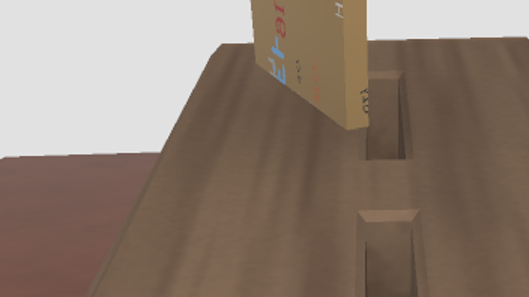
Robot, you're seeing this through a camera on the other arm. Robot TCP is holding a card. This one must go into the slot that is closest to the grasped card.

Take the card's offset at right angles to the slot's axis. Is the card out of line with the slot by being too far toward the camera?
No
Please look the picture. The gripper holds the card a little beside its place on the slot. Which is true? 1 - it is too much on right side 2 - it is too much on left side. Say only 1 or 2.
2
